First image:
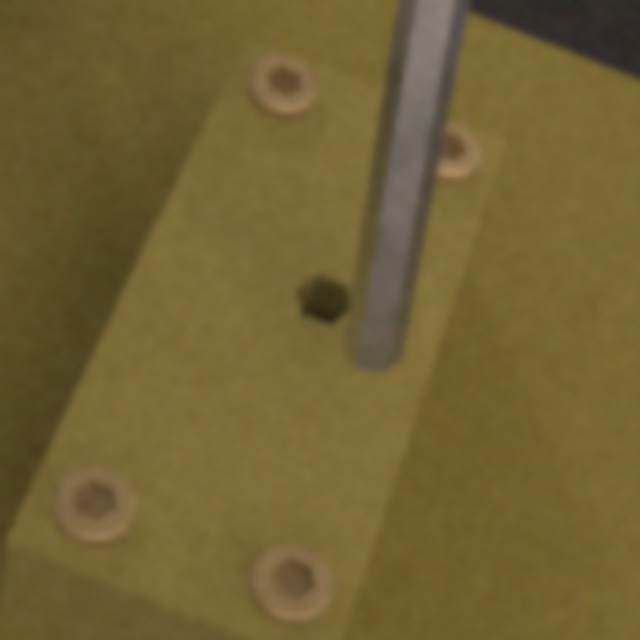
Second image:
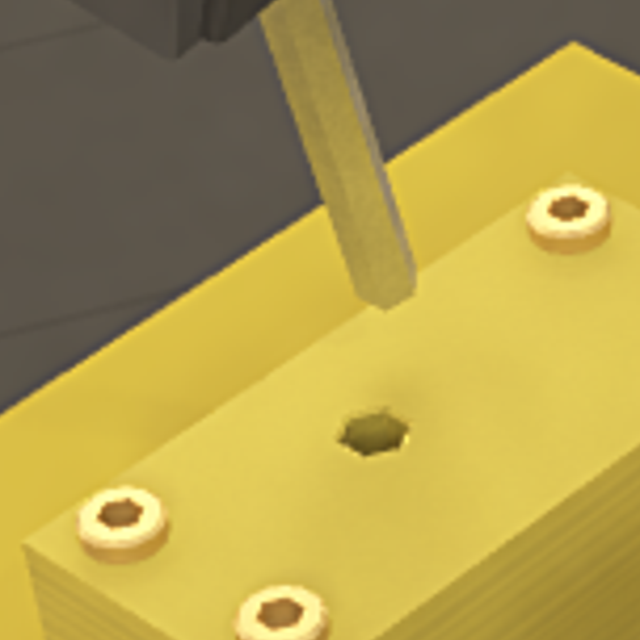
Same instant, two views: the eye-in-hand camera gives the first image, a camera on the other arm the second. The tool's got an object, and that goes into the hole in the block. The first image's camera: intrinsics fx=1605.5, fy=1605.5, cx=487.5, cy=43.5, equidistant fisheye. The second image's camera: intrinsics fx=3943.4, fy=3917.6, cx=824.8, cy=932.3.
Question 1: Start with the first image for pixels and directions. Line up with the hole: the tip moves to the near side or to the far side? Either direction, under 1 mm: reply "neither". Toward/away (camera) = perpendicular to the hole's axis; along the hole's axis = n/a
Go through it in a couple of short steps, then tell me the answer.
The first image: tip at (372,355), hole at (324,298)
The second image: tip at (387,284), hole at (374,430)
Let g be the gap along the axis, d the offset away from the first image's camera, and s the offset to the right in the first image
s ≈ 5.9 mm
In the first image it looks -3.1 mm out along the axis: 0.54 g + 0.84 d - 0.03 s = -3.1
In the second image it looks 11.1 mm out along the axis: 0.77 g - 0.38 d + 0.51 s = 11.1
Solving: g = 6.7 mm, d = -7.8 mm
So: Far side
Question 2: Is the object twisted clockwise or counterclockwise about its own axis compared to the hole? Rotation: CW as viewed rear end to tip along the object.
Counterclockwise
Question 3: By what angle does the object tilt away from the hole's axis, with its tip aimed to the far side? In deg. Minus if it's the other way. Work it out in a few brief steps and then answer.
If it were straight, the object would be seen about 31° from end-on
It's seen about 48° from end-on
Its rear end leans 48 - 31 = 17° to the far side, so its tip points to the near side
So: -17
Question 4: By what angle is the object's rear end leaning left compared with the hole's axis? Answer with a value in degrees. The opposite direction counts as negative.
11
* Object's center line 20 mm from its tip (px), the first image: (404,168)
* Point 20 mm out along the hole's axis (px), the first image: (372,176)
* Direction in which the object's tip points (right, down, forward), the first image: [-0.17, 0.85, 0.50]
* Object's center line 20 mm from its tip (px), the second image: (338,135)
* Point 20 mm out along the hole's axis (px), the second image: (343,222)
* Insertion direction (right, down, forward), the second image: [0.03, 0.68, 0.74]
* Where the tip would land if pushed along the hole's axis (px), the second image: (397,351)
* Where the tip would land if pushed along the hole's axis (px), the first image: (355,390)
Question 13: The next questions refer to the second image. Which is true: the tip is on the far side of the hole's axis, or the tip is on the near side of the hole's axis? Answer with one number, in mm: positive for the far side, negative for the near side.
9.4
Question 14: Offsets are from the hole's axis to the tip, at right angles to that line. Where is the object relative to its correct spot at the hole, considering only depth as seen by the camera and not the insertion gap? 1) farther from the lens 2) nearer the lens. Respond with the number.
1
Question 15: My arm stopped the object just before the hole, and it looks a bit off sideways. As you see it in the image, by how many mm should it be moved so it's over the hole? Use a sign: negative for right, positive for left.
+2.6 mm
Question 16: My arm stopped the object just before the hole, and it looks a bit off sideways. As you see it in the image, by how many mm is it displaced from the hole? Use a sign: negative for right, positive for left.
-2.6 mm
